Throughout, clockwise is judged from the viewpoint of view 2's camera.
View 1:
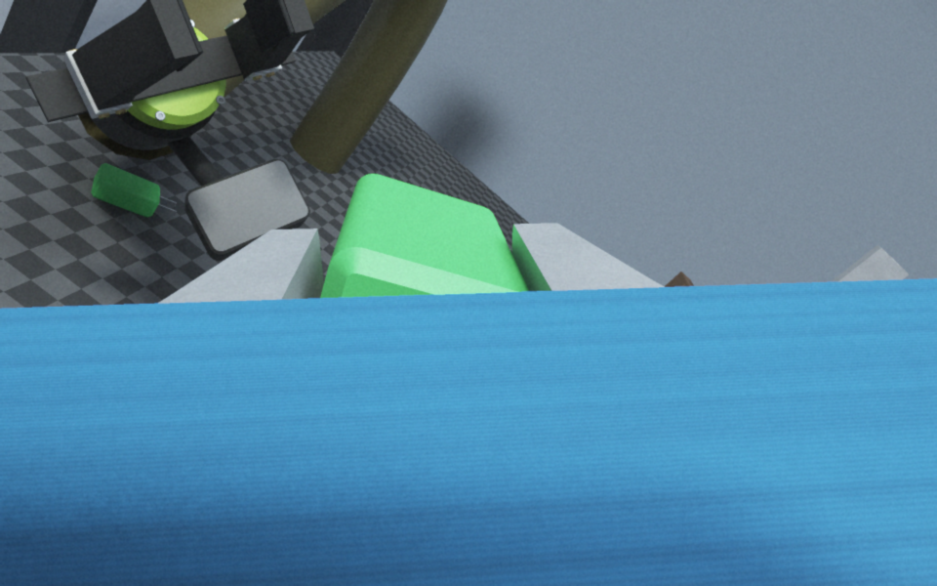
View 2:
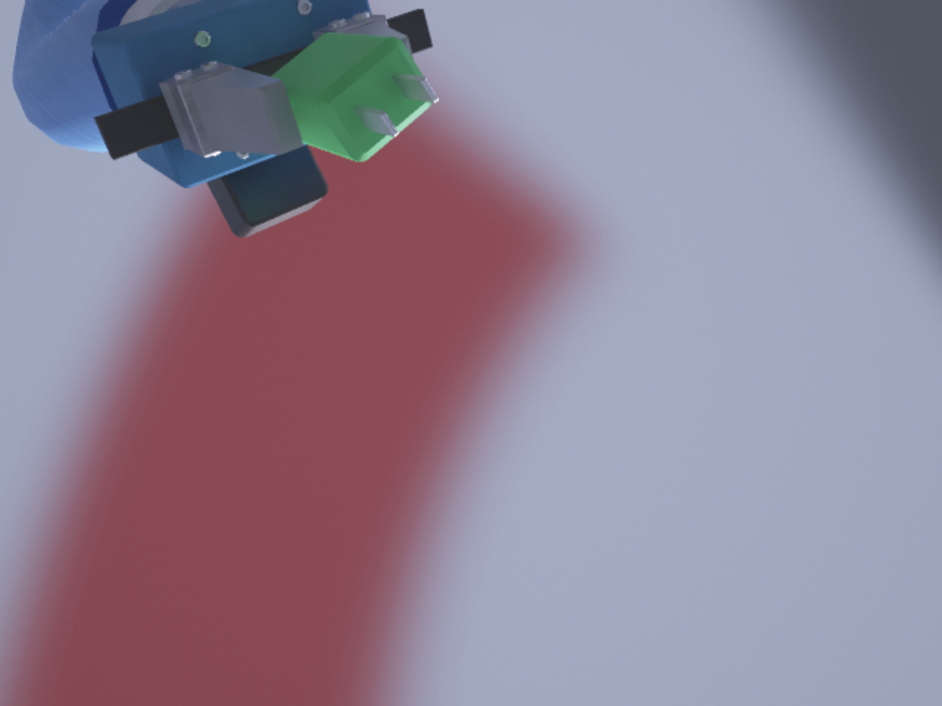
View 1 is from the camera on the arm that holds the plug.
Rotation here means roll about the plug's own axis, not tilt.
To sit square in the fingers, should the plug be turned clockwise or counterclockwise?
Clockwise
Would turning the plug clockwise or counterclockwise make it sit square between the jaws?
Clockwise
